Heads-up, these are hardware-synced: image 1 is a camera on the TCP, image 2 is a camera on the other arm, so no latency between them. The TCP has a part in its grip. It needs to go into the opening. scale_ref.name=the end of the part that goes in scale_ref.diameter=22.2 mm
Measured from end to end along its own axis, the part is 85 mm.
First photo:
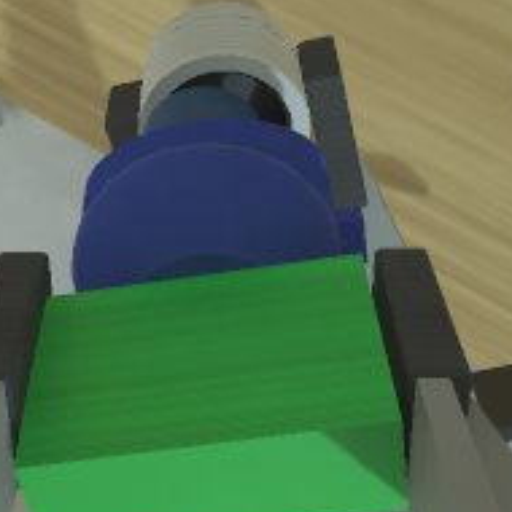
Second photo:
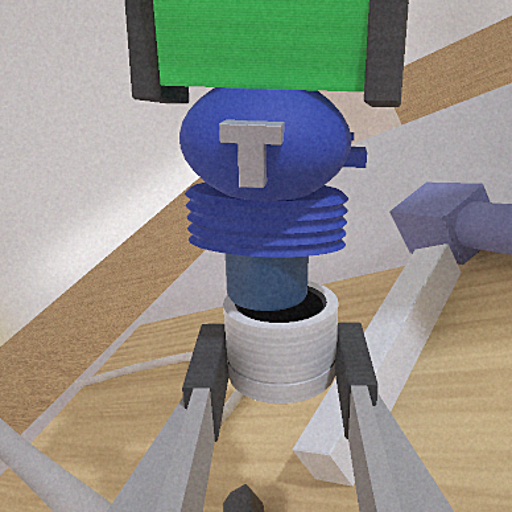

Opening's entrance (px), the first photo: [223, 132]
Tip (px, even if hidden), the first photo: [203, 138]
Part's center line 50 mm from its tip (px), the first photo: [209, 307]
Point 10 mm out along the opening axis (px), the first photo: [224, 161]
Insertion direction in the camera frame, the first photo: [0.00, -0.59, 0.81]
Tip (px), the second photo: [267, 293]
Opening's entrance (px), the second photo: [280, 301]
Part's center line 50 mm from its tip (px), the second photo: [266, 98]
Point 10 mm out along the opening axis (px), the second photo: [280, 267]
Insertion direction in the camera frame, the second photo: [0.00, 0.88, 0.47]
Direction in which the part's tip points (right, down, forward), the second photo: [-0.03, 0.89, 0.45]
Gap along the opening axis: 2 mm
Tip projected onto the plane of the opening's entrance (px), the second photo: [267, 299]
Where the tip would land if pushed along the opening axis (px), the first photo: [203, 133]
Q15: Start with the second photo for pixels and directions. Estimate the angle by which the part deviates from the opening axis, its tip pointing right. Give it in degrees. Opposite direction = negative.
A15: -1.3
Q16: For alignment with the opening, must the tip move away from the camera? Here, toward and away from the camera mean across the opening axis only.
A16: No
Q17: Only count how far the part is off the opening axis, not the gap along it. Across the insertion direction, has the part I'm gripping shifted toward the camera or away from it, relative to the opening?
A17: It has shifted away from the camera.
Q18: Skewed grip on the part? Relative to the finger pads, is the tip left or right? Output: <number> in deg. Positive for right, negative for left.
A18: -1.6
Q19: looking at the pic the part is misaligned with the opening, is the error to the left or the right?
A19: to the left
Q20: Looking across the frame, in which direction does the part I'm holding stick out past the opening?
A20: To the left.
